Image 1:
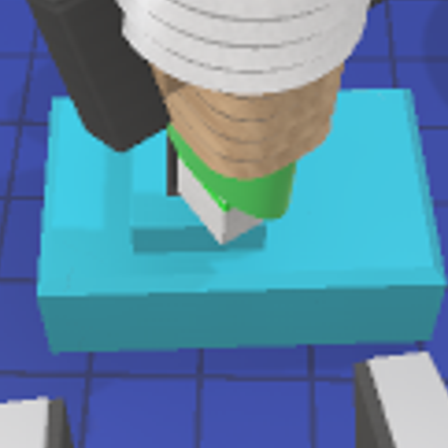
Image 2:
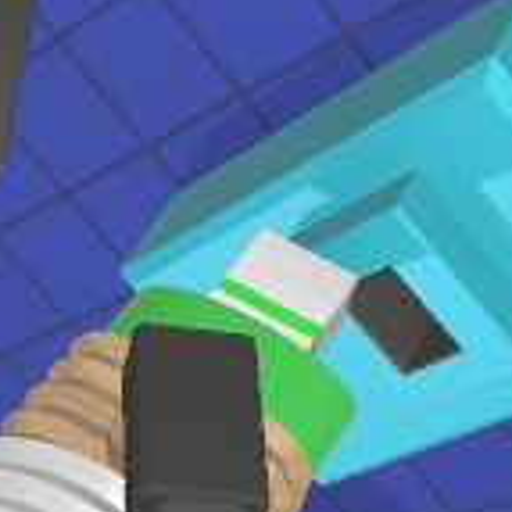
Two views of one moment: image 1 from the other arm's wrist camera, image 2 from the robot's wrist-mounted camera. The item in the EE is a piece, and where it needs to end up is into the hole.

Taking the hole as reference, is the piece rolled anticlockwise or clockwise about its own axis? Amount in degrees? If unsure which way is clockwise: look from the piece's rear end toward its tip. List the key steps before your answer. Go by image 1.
Across its tip, its midline runs from (199, 218) to (239, 196)
Matched to the hole, that would run from (195, 207) to (243, 207)
So it's rolled about 33° anticlockwise
Answer: anticlockwise, 33°

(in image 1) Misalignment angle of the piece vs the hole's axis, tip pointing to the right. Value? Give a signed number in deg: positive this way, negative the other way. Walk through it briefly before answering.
Tip at (219, 207)
30 mm back along its center line: (233, 48)
If it were straight, that would be at (217, 34)
The difference has a component of 14.6 px to the right
At about 9.56 px/mm, that's 14.6 / 9.56 = 1.5 mm
Its rear end leans asin(1.5 / 30) = 3° that way, so its tip points to the left
Answer: -3

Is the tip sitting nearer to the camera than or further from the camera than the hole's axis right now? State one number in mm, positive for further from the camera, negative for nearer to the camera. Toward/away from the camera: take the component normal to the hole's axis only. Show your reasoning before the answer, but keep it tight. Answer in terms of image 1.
Image 1: tip at (219, 207), hole at (196, 161)
Image 2: tip at (304, 275), hole at (397, 322)
Let g be the gap along the axis, d the offset away from image 1's camera, and s the offset to the right in image 1
s ≈ 2.9 mm
In image 1 it looks -5.9 mm out along the axis: 0.64 g + 0.77 d - 0.01 s = -5.9
In image 2 it looks -9.7 mm across the axis (right is positive): 0.87 d - 0.5 s = -9.7
Solving: g = 2.2 mm, d = -9.5 mm
Answer: -9.5

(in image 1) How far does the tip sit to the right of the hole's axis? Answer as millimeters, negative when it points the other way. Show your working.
Tip at (219, 207), hole at (196, 161)
Gap along the axis ≈ 2.2 mm
Pushed straight in, it lands at (219, 217)
Its miss has a component of 21.9 px to the right
Scale that way ≈ 7.63 px/mm
Offset = 21.9 / 7.63 = 2.9 mm
Answer: 2.9

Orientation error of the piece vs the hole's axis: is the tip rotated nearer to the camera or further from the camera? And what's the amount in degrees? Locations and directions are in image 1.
further, 4°
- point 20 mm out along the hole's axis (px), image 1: (192, 54)
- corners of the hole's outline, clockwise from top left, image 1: (169, 131), (222, 130), (225, 192), (169, 193)
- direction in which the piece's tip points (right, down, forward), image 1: [-0.04, 0.53, 0.84]
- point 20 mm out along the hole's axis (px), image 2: (321, 468)
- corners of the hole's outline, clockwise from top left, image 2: (335, 295), (389, 268), (459, 350), (404, 373)
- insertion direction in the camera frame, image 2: [0.38, -0.67, 0.64]
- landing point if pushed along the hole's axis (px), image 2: (313, 260)

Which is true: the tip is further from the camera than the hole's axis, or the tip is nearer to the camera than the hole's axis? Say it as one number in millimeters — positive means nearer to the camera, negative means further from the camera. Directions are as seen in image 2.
1.8

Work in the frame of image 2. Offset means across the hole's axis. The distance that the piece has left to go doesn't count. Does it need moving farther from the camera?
Yes.
